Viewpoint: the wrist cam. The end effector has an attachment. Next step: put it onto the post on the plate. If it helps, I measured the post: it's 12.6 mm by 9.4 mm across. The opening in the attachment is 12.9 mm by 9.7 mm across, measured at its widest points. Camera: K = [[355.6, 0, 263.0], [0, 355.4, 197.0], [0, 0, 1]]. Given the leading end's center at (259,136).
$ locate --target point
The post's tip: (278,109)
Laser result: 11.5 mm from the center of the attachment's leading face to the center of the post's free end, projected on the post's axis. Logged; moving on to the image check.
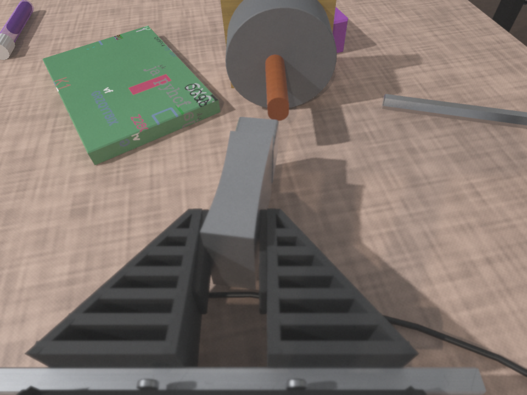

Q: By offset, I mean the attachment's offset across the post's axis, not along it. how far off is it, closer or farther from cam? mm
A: farther, 4 mm
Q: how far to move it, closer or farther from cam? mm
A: closer, 4 mm
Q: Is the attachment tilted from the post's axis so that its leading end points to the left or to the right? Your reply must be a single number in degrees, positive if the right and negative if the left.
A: 9
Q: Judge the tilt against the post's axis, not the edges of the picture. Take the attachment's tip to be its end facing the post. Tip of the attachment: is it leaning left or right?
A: Right.
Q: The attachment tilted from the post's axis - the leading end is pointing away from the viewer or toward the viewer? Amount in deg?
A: 1° away
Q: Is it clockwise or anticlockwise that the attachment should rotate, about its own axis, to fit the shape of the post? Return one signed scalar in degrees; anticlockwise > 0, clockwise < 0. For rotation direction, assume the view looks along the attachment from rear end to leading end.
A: 2
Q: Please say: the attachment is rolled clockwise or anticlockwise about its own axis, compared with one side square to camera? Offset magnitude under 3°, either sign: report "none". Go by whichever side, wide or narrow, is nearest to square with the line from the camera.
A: Anticlockwise
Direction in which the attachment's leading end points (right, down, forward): [0.14, -0.77, 0.62]
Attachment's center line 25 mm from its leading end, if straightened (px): (260,180)
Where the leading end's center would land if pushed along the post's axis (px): (258,118)
